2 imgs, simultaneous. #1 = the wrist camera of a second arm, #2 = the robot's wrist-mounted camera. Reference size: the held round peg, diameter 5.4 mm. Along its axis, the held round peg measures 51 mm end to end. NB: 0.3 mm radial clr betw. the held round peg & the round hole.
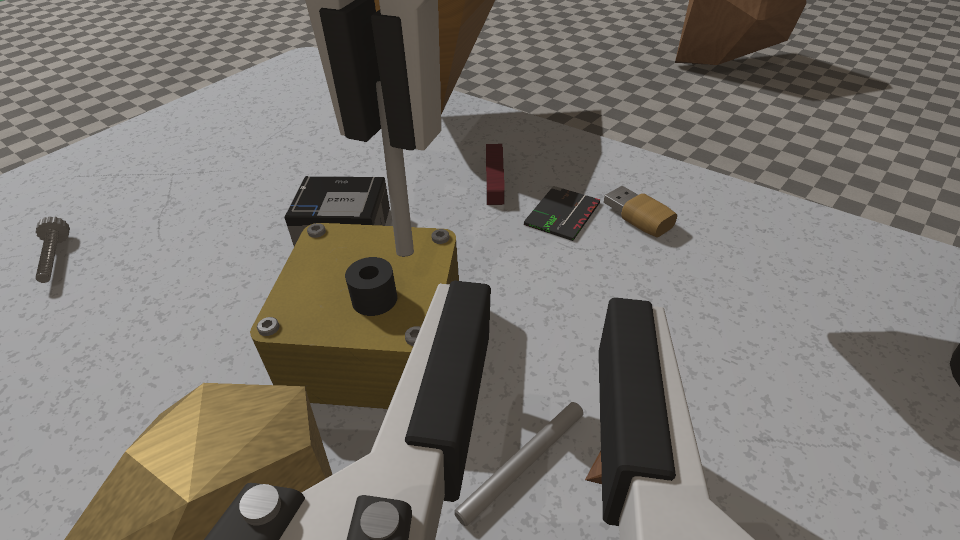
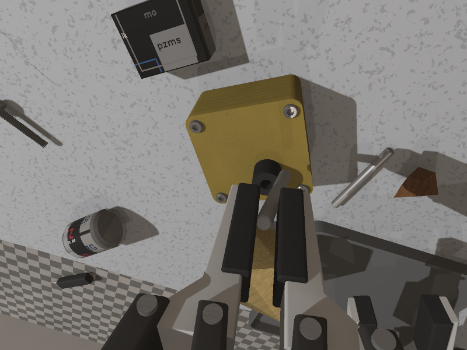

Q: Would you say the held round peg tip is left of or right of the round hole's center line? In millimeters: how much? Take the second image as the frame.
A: Right, 8.7 mm
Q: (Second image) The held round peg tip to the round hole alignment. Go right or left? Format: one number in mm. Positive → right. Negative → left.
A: -8.7
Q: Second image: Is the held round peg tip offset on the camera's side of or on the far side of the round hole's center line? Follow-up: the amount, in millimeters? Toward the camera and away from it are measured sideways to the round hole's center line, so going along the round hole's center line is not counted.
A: Camera's side, 8.7 mm
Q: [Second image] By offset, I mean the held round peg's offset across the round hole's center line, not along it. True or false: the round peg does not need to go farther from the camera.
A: False
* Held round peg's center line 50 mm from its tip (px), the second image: [263, 222]
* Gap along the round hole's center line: 2.4 mm
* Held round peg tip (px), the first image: [405, 254]
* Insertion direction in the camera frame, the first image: [0.03, 0.73, 0.68]
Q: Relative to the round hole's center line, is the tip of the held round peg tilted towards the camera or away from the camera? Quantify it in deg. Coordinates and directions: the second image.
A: Away, 19°
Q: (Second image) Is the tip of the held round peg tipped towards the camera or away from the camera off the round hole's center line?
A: Away
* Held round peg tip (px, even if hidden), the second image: [285, 174]
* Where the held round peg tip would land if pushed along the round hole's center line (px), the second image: [285, 171]
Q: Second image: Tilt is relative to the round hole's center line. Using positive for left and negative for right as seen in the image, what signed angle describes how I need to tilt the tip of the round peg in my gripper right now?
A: 8°
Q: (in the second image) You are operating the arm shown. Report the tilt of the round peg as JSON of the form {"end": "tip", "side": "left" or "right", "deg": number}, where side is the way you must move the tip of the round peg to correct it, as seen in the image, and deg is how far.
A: {"end": "tip", "side": "left", "deg": 8}
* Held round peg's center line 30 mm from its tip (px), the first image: [394, 157]
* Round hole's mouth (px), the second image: [266, 184]
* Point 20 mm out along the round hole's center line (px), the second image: [263, 213]
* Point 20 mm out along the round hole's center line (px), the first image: [357, 220]
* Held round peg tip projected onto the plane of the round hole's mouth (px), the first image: [406, 259]
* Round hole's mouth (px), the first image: [368, 272]
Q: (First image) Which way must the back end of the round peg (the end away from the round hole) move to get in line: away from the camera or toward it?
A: Toward it
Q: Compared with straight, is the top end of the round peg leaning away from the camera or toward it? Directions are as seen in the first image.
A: Away
